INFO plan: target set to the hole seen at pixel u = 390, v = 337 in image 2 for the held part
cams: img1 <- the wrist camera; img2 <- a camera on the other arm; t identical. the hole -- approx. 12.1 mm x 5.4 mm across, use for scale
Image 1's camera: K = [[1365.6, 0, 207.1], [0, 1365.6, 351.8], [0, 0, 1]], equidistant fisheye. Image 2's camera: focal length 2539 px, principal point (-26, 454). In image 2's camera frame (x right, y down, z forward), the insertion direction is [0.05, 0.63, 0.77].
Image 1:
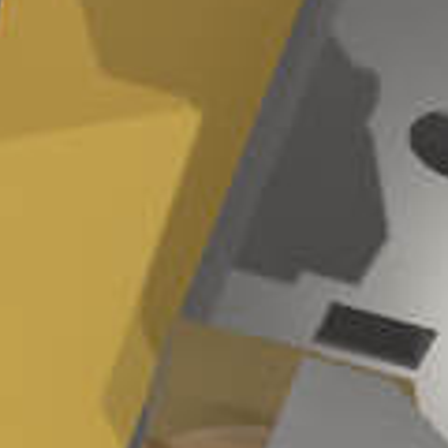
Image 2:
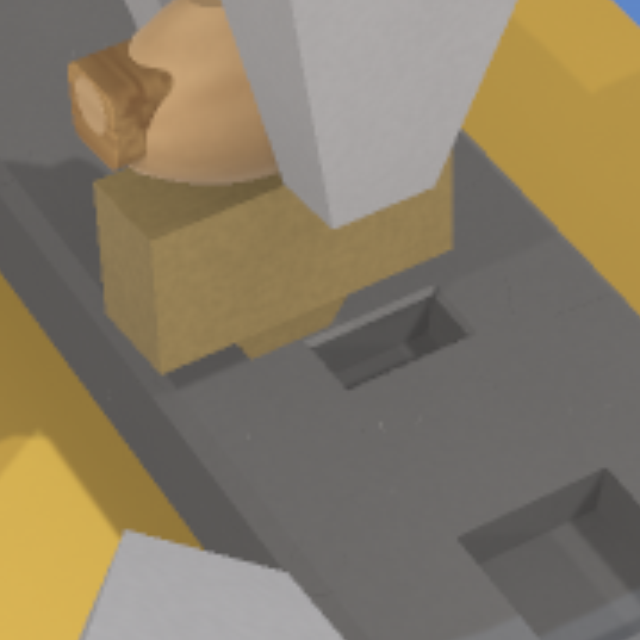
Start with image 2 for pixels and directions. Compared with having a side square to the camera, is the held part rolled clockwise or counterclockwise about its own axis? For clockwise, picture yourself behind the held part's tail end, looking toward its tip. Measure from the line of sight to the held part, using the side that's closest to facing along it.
counterclockwise

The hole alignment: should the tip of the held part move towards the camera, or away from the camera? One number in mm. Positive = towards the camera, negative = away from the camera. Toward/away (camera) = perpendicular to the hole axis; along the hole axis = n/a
-6.8

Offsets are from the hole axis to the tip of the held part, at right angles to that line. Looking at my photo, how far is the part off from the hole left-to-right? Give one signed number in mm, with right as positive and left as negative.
-8.8 mm

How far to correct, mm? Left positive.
-8.8 mm

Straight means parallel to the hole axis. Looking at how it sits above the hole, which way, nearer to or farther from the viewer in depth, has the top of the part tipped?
Away from the viewer

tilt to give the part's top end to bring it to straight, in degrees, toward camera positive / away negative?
+7°

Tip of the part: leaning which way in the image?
Right

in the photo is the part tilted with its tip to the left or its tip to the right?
right

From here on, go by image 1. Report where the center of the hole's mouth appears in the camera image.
(374, 336)

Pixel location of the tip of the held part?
(280, 353)

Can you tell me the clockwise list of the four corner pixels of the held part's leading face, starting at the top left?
(252, 334), (316, 351), (308, 371), (244, 354)

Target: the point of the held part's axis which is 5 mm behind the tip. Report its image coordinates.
(281, 379)

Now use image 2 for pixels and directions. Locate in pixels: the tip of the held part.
(281, 333)

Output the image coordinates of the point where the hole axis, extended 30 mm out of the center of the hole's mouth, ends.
(422, 68)

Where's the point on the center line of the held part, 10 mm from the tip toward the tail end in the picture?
(277, 235)

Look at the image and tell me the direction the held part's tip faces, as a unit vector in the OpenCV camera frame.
[0.12, 0.73, 0.68]

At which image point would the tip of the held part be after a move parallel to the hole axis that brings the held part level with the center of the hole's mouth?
(277, 389)

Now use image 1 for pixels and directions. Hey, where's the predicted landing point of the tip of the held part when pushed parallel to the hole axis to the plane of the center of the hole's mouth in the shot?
(281, 311)
